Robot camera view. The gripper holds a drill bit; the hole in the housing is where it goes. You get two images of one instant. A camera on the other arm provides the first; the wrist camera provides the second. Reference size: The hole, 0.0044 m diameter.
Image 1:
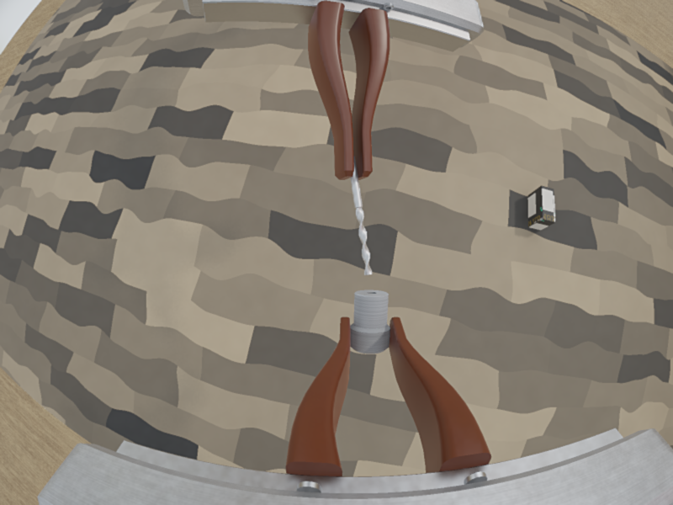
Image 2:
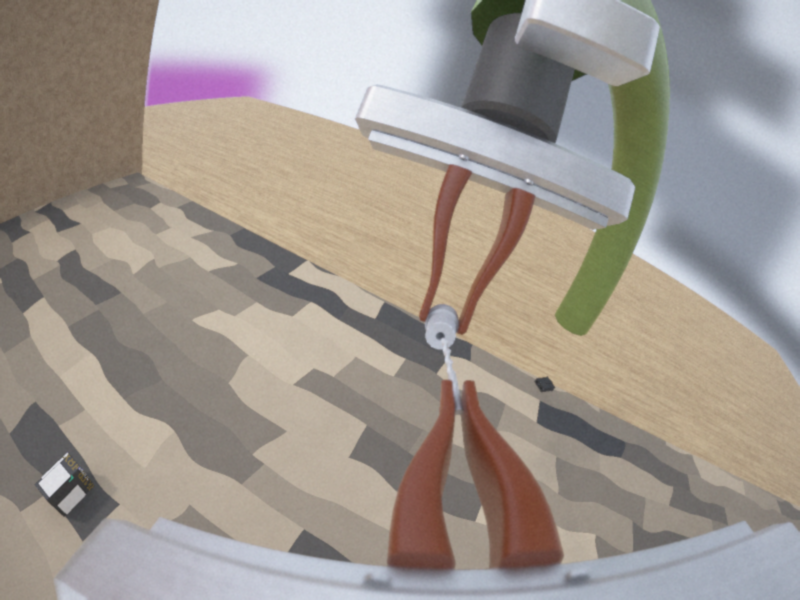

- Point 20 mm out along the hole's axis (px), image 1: x=373, y=243
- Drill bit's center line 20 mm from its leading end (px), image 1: x=361, y=224
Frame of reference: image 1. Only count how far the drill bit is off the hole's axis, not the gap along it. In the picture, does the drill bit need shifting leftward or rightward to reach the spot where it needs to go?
It needs shifting rightward.
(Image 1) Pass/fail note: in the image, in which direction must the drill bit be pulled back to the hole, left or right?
Right
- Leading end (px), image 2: x=444, y=340
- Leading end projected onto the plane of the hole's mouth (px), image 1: x=367, y=293
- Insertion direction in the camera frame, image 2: [0.14, -0.30, 0.94]
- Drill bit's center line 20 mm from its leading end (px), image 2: x=449, y=365
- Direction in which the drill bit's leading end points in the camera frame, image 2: [0.00, -0.41, 0.91]
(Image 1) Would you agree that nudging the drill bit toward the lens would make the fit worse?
Yes
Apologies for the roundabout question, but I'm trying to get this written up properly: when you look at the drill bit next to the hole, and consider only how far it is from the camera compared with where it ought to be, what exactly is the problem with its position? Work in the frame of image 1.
It's too close to the camera
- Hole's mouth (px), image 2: x=440, y=336
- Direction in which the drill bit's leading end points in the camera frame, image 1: [0.14, 0.99, -0.01]
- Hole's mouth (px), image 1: x=371, y=292
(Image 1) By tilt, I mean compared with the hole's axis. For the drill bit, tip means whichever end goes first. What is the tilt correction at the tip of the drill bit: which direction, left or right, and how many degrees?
Left, 10°
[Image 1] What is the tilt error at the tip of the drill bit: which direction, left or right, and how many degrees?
Right, 10°
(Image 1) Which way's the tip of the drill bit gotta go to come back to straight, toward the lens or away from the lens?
Away
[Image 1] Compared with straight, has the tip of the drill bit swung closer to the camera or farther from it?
closer
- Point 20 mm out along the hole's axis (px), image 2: x=438, y=355
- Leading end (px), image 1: x=368, y=274
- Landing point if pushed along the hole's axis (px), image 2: x=445, y=333
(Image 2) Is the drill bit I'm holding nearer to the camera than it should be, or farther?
It's nearer than it should be.
